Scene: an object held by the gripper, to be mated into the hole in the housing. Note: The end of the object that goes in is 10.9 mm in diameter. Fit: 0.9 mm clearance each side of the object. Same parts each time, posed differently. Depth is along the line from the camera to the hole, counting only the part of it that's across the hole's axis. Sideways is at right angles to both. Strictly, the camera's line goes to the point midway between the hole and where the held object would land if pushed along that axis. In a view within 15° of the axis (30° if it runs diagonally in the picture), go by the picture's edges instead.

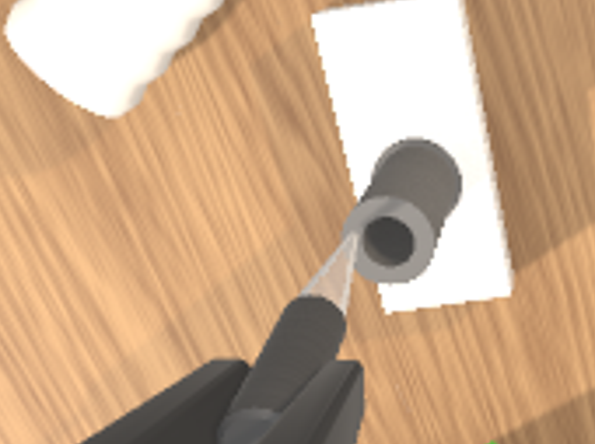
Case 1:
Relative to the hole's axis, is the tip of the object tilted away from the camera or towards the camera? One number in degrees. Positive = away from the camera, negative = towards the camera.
1

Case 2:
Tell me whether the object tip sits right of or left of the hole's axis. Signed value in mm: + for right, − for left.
-7.8
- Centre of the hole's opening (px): (388,242)

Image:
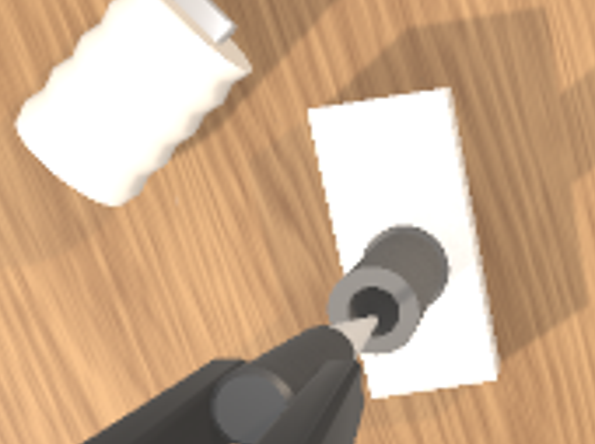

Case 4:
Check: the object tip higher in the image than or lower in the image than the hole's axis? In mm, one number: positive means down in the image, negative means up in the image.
2.0

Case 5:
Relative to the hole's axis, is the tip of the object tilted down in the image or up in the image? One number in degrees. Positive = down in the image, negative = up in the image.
7
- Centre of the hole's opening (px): (373,312)

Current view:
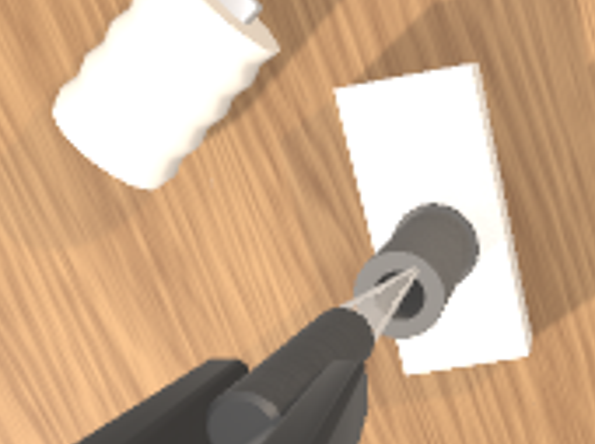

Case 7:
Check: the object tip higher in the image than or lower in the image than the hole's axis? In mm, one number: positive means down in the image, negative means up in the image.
-6.8

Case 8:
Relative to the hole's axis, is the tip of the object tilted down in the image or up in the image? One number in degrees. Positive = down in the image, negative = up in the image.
1

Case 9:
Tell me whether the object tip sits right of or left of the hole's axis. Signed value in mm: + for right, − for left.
4.3
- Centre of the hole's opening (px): (399,296)

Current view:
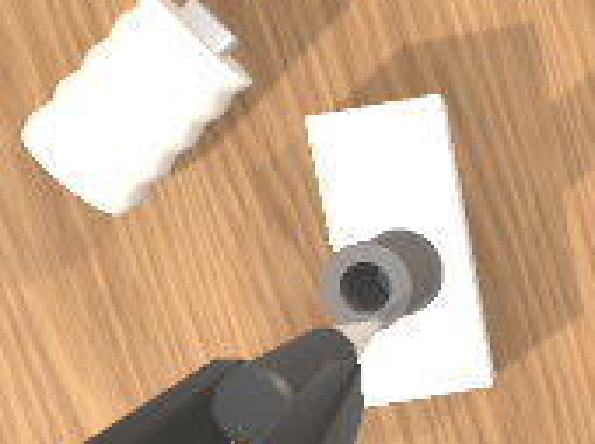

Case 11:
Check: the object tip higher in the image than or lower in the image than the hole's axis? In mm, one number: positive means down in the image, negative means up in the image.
8.8

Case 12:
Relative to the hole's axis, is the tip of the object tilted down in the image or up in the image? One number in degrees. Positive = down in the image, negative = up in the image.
0

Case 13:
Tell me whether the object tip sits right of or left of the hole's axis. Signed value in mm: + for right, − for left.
2.7
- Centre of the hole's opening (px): (365,287)

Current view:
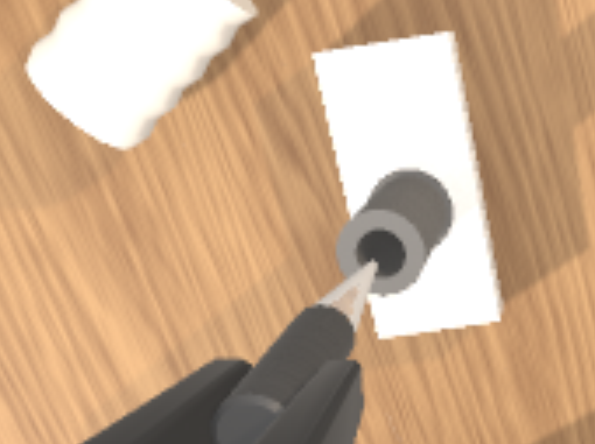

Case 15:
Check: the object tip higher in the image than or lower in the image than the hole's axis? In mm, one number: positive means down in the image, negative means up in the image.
0.0

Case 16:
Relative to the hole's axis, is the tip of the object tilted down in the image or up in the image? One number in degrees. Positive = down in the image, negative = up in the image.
0

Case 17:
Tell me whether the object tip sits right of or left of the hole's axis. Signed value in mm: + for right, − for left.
0.0
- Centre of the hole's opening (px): (380,253)

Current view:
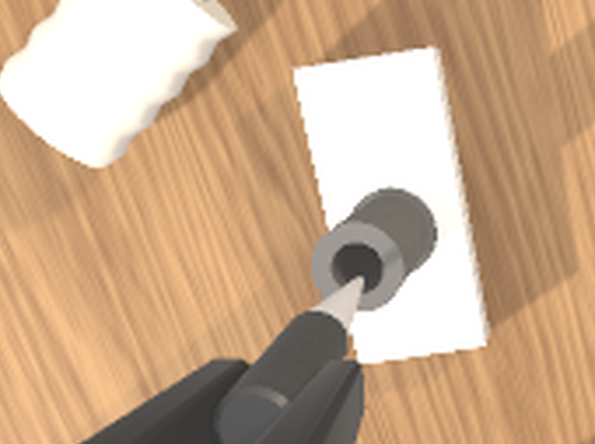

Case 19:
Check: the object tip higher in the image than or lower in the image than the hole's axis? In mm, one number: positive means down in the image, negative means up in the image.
3.0

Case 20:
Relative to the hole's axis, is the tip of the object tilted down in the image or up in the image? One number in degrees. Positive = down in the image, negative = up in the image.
0

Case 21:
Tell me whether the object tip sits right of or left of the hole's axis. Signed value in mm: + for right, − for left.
0.4
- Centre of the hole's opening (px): (357,268)
